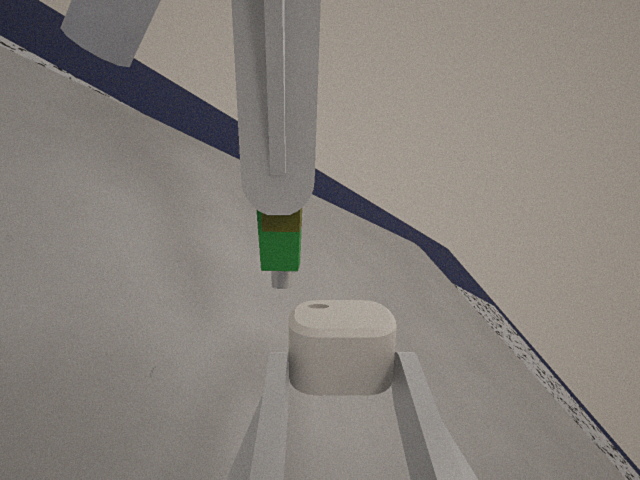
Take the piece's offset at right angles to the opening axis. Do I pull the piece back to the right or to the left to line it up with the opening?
right
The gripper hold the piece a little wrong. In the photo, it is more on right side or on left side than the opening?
Left side
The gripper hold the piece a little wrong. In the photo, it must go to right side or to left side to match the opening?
Right side
